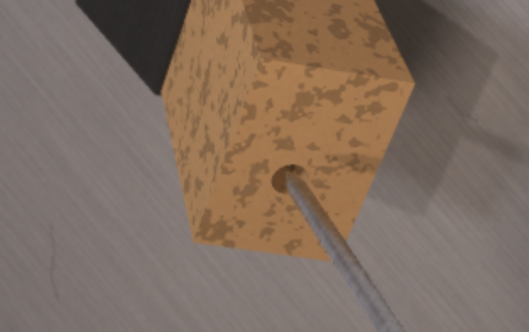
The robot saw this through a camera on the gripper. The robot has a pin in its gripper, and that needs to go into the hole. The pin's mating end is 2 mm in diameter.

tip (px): [286, 172]
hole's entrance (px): [290, 179]
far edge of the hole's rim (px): [294, 193]
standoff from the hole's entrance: 0.0057 m
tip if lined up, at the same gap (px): [302, 218]
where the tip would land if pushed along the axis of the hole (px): [274, 134]
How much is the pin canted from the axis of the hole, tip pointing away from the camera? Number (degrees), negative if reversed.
9
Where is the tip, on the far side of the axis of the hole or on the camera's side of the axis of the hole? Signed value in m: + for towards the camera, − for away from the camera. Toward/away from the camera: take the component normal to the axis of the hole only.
0.0065
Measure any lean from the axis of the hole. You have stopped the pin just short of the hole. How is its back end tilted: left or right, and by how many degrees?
Right, 9°
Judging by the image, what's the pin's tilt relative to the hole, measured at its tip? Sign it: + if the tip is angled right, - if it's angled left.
-9°
